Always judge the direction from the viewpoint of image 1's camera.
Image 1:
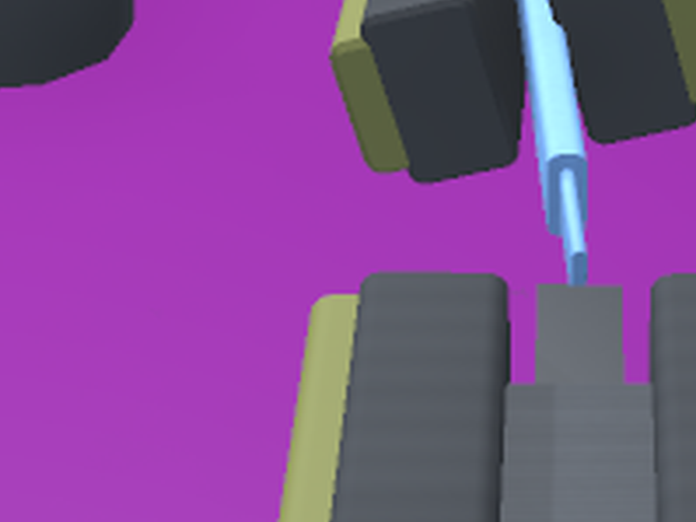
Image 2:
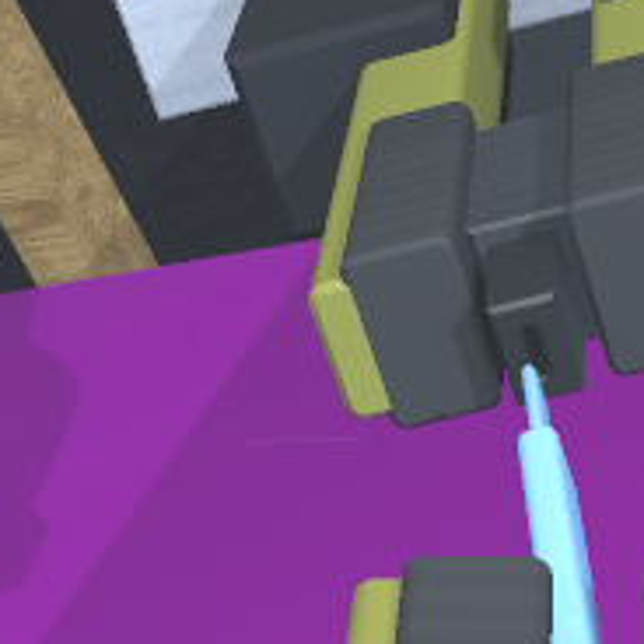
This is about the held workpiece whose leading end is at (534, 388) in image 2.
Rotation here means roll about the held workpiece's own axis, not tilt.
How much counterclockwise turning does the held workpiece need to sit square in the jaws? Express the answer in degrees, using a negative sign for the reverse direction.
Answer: 16
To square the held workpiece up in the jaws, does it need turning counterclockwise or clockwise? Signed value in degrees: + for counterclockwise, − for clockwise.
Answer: 16
